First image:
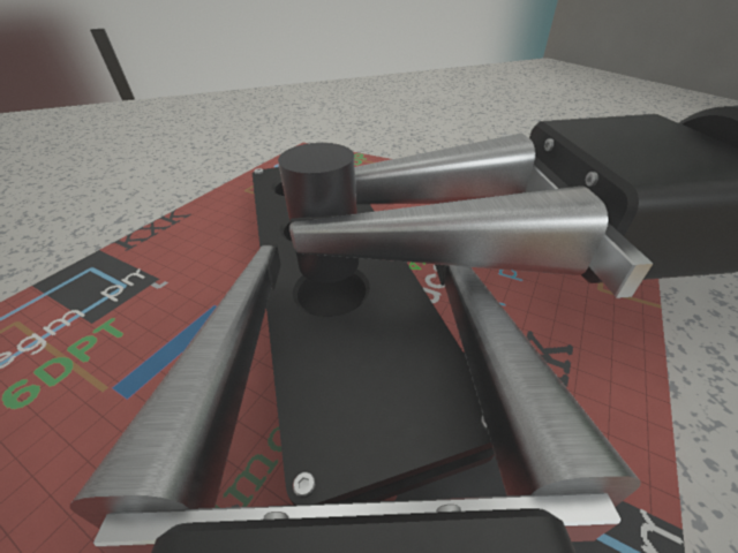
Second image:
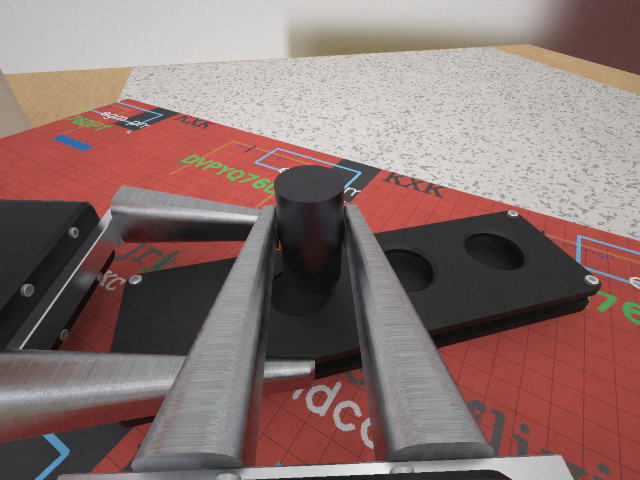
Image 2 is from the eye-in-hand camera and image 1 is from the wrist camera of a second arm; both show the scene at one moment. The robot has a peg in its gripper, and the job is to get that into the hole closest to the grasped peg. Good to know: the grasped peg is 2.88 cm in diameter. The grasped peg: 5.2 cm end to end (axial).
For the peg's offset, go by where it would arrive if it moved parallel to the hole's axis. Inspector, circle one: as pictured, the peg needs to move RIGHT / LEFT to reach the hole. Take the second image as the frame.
Left

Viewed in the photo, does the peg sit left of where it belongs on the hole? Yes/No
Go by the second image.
No
